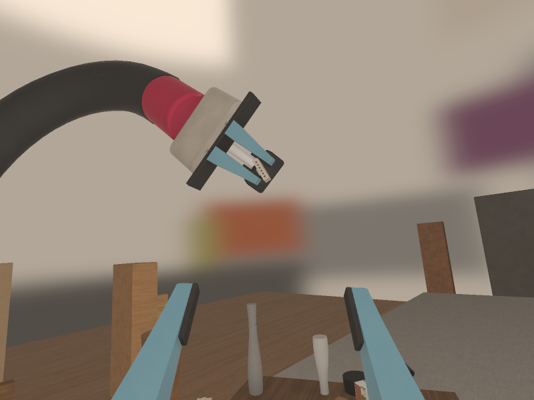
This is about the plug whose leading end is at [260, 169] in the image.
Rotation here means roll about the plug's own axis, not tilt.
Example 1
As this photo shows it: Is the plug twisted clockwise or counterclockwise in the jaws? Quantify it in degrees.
23° clockwise
